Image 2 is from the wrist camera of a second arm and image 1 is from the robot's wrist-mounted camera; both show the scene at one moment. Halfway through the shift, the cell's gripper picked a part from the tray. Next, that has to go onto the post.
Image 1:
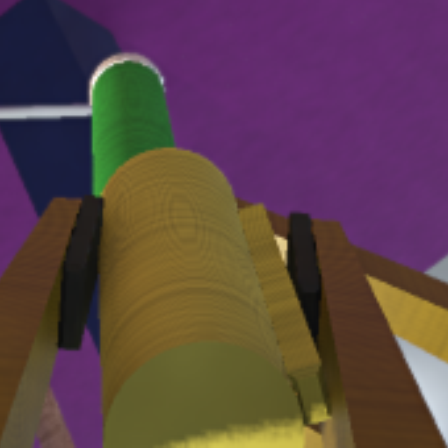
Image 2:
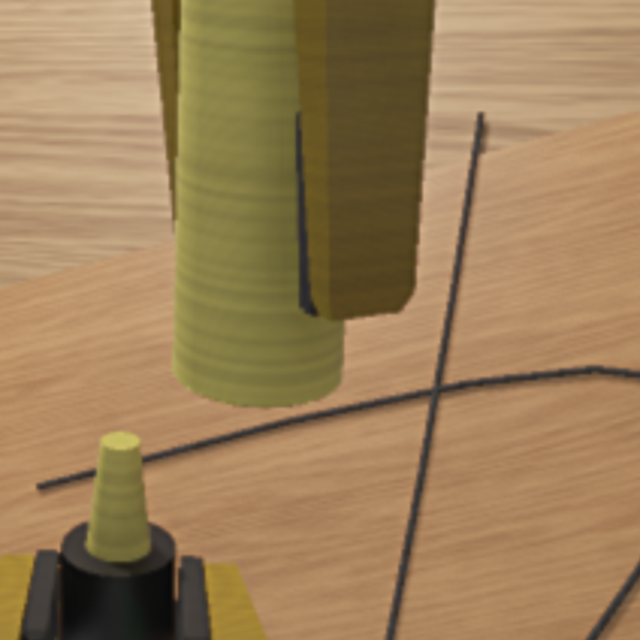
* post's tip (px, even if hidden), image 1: (153, 312)
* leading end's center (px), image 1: (166, 215)
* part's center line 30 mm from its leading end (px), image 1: (194, 377)
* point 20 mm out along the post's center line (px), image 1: (166, 423)
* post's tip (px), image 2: (120, 440)
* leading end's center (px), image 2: (257, 374)
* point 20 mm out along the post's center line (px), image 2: (124, 201)
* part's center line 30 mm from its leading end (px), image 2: (269, 18)
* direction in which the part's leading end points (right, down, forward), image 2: [-0.02, 0.99, 0.17]
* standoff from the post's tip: 4.1 mm
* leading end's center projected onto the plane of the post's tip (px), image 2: (255, 420)
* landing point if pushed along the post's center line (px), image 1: (164, 199)
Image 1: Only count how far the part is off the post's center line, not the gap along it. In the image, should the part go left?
Yes
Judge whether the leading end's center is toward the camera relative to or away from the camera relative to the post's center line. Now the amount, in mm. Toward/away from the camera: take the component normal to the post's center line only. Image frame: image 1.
toward, 11.8 mm
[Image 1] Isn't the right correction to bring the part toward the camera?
No
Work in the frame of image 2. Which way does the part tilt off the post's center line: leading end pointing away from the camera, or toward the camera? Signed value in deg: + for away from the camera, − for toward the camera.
0
